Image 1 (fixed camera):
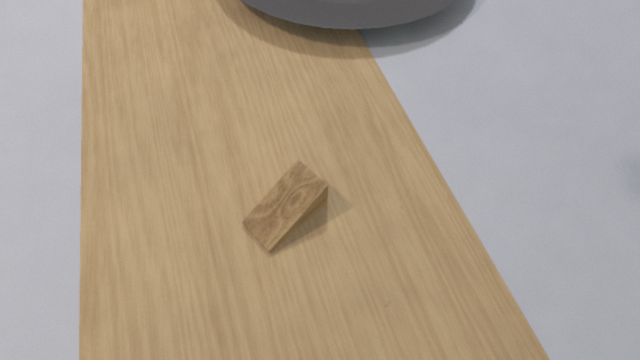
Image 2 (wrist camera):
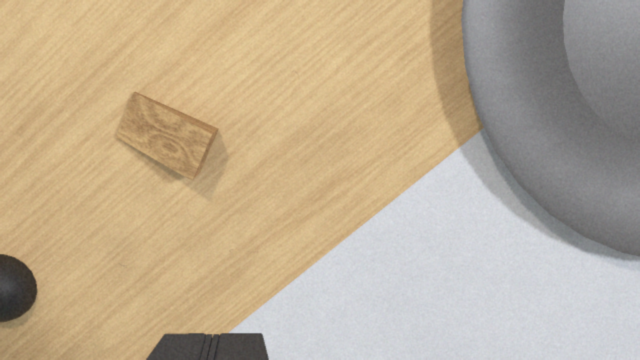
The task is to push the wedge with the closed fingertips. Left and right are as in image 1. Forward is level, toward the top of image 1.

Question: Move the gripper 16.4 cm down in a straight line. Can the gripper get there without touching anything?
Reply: No.
